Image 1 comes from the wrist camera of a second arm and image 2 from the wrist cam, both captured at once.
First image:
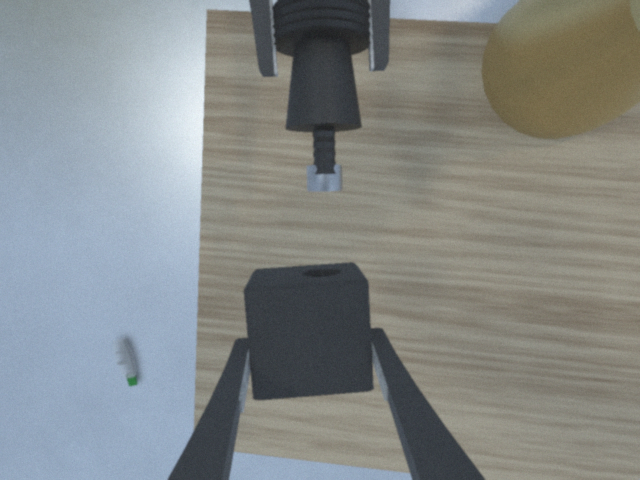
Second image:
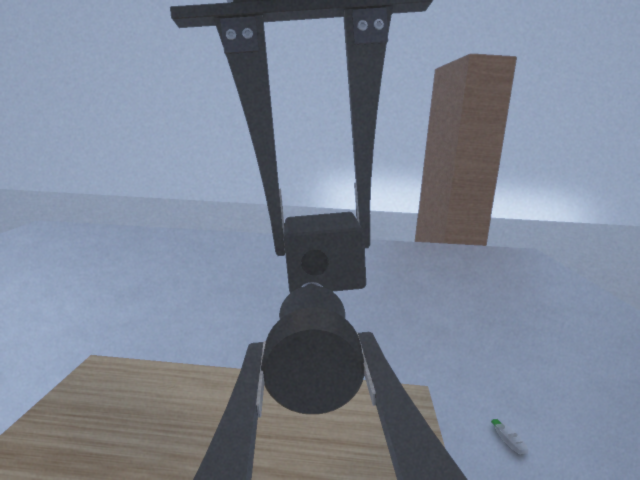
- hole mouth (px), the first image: (321, 272)
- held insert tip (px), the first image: (324, 191)
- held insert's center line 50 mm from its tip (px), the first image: (321, 35)
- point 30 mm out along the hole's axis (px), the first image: (316, 182)
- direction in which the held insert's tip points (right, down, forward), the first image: [0.02, 0.99, 0.13]
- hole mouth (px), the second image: (314, 262)
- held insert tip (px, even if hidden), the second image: (312, 294)
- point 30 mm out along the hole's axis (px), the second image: (318, 286)
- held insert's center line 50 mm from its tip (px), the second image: (312, 356)
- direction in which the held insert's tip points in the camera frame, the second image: [-0.02, -0.28, 0.96]
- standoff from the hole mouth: 26.9 mm
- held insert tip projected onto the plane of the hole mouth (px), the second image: (309, 272)
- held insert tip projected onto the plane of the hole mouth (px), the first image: (329, 269)
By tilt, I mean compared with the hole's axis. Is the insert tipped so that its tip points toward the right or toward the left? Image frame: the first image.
Its tip points toward the left.
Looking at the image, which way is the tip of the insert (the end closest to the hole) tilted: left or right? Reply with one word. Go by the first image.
left
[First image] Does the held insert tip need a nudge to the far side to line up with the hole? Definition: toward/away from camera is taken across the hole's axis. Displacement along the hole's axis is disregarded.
no
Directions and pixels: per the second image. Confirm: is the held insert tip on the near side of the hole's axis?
no
